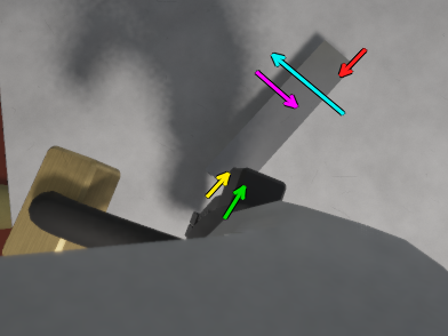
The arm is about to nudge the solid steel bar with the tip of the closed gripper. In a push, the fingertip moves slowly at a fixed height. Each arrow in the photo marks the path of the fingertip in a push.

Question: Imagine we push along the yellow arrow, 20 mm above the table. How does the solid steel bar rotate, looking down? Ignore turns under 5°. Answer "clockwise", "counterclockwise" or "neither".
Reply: neither
